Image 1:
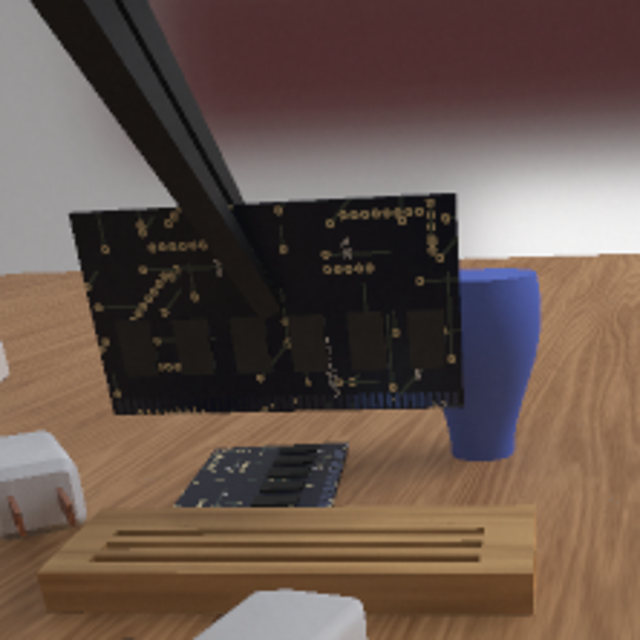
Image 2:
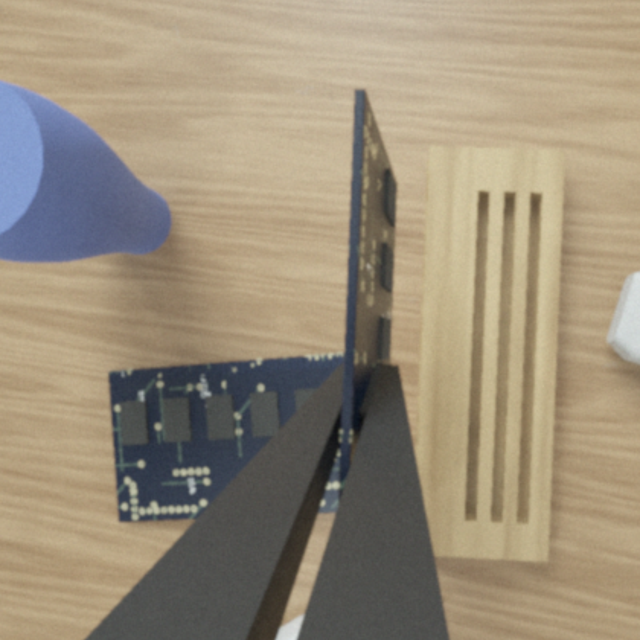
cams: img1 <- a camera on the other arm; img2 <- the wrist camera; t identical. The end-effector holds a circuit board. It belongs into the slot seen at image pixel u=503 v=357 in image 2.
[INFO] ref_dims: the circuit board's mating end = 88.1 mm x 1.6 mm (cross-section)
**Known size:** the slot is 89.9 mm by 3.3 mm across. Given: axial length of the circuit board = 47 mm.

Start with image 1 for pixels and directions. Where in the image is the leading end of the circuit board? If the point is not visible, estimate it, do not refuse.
[285, 411]

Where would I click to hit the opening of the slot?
[287, 544]

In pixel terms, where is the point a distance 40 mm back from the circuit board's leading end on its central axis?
[262, 237]

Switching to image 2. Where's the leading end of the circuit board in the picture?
[386, 373]

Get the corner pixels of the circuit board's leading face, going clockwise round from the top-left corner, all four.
[390, 192], [397, 193], [382, 554], [376, 554]

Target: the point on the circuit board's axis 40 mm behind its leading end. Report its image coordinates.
[356, 387]

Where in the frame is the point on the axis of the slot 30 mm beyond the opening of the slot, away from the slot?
[515, 360]

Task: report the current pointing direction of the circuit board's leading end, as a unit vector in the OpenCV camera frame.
[0.03, 0.00, 1.00]

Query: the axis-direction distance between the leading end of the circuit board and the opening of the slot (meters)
0.023 m

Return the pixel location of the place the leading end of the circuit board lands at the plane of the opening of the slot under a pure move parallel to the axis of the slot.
[397, 369]

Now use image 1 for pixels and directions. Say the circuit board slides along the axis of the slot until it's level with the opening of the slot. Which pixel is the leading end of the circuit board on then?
[297, 497]

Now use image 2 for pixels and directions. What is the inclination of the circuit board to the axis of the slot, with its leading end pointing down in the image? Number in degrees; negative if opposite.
0.0

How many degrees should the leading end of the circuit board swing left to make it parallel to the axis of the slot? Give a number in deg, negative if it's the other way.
-0.3

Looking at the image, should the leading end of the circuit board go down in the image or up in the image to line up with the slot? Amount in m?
up, 0.003 m

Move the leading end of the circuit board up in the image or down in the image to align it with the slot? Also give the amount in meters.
up, 0.003 m
